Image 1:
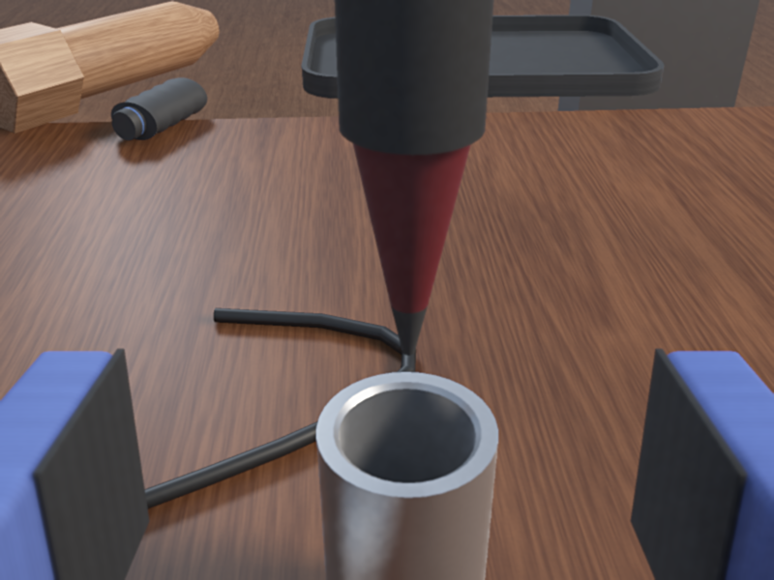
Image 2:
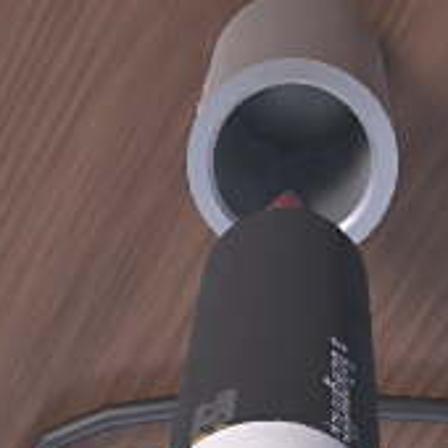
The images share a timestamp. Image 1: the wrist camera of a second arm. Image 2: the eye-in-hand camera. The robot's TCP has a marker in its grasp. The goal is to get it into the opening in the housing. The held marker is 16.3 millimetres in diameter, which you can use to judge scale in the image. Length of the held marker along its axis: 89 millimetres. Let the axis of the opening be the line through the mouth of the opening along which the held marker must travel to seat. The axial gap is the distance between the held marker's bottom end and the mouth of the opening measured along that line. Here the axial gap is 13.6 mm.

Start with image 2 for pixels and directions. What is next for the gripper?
It's lined up and straight, so push it straight in.
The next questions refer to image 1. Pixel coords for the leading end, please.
[408, 351]
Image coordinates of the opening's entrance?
[407, 428]
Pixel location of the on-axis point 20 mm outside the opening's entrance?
[409, 311]
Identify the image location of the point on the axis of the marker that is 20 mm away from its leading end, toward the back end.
[410, 217]
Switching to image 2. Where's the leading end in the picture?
[290, 196]
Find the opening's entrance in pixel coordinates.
[292, 164]
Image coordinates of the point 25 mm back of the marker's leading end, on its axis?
[286, 267]
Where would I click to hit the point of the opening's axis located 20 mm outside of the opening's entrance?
[289, 213]
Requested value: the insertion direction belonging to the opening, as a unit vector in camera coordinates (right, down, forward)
[0.03, -0.45, 0.89]
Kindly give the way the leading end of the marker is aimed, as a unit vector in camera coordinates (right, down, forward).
[0.03, -0.45, 0.89]
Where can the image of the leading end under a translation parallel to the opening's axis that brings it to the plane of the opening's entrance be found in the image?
[292, 164]
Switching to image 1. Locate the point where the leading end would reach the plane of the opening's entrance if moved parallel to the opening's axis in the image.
[407, 428]
